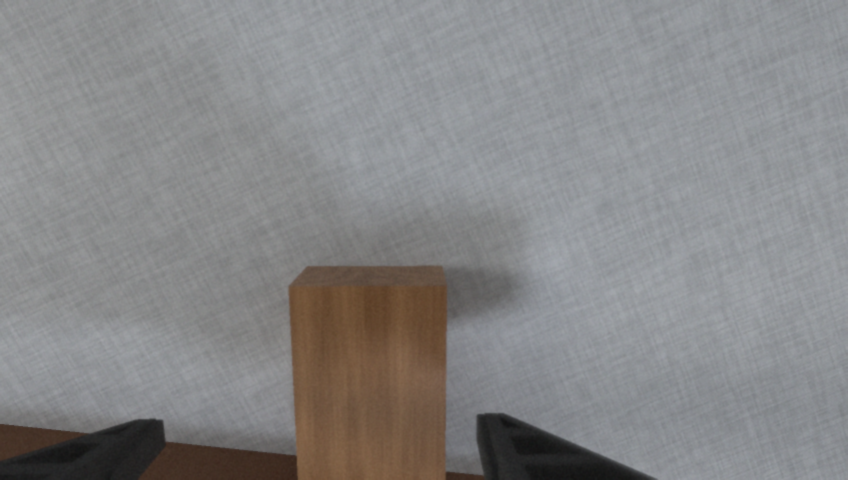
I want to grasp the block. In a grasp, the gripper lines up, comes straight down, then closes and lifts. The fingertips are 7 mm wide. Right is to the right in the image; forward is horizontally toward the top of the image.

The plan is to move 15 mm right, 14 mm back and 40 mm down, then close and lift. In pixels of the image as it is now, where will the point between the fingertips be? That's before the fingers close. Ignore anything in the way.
(392, 398)

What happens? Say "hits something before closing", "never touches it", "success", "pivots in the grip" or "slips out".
success

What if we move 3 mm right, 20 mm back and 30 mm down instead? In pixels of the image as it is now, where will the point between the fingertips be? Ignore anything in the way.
(352, 435)
